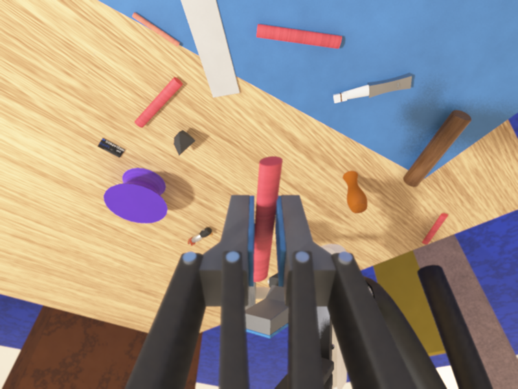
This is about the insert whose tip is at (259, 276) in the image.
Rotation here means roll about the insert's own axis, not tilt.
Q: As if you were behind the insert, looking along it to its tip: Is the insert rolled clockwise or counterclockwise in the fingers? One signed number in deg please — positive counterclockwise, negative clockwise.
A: 32
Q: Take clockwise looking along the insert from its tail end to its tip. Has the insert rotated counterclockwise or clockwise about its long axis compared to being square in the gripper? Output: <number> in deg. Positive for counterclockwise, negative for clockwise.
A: 32
